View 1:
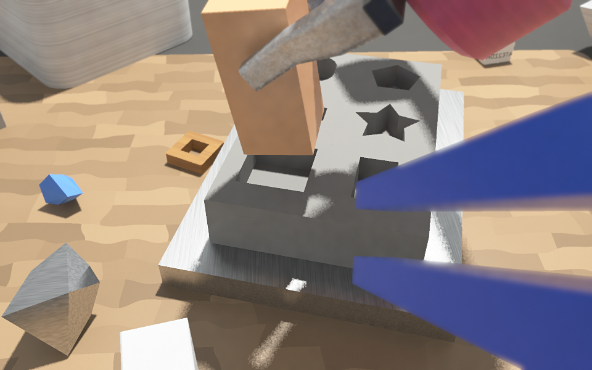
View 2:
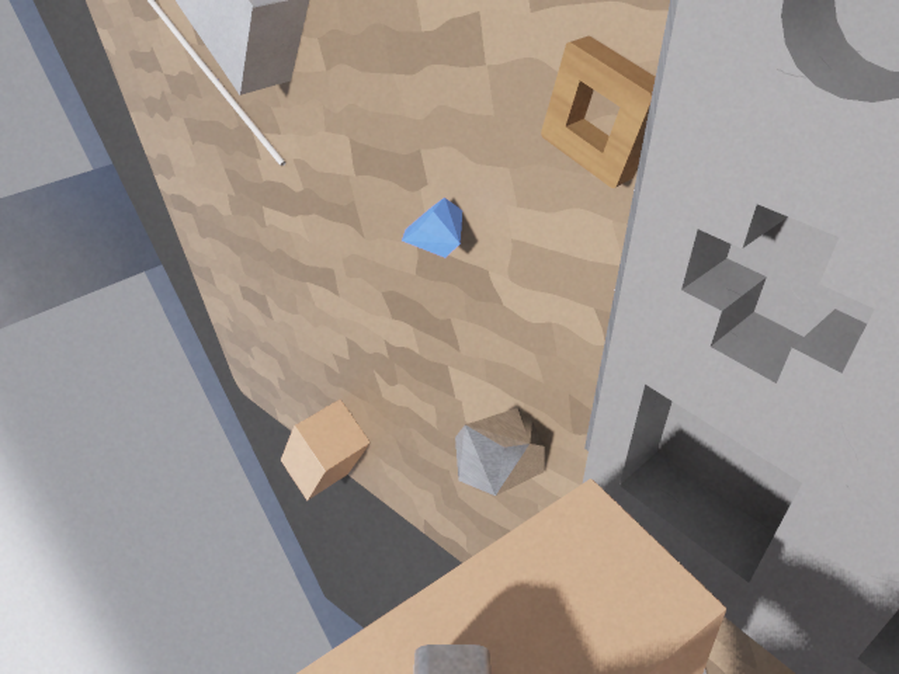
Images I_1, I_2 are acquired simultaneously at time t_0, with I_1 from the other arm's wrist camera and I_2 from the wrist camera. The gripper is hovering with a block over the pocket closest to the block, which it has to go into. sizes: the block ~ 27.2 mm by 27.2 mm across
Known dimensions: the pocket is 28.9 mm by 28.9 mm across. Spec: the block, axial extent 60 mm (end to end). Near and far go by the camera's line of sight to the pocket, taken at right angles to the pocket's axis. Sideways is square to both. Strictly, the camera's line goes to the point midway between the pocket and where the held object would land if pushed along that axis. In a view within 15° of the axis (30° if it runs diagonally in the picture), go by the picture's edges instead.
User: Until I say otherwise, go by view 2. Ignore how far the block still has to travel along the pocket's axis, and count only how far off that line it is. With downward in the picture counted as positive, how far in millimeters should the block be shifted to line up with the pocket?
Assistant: -5.1 mm
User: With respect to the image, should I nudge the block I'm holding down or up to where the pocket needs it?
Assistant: up
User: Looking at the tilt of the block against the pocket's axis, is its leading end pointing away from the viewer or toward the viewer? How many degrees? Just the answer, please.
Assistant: 7° toward
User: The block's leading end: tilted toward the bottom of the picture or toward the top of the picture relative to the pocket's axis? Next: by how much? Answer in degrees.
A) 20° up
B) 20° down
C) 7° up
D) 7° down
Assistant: D
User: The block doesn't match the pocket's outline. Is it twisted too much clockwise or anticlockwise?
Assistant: anticlockwise
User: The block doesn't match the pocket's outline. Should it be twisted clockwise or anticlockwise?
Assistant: clockwise
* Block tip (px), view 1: [285, 131]
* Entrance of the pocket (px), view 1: [277, 164]
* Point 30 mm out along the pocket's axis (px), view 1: [276, 104]
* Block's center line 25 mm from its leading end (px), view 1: [273, 79]
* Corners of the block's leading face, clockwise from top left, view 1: [260, 110], [324, 110], [313, 155], [243, 155]
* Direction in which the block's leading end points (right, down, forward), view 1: [0.16, 0.70, 0.70]
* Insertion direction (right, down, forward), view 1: [0.00, 0.75, 0.66]
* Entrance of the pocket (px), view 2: [697, 484]
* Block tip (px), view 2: [645, 582]
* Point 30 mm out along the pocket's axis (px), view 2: [589, 589]
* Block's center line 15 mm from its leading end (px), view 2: [574, 636]
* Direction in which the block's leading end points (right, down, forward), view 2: [0.83, -0.43, 0.36]
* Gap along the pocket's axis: 20.3 mm
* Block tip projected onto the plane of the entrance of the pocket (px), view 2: [713, 512]
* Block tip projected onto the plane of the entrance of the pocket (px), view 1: [285, 171]
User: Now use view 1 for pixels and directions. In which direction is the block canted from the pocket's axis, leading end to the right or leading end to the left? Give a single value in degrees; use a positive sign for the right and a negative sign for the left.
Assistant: 10
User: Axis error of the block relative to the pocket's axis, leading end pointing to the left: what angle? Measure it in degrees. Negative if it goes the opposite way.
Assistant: -10
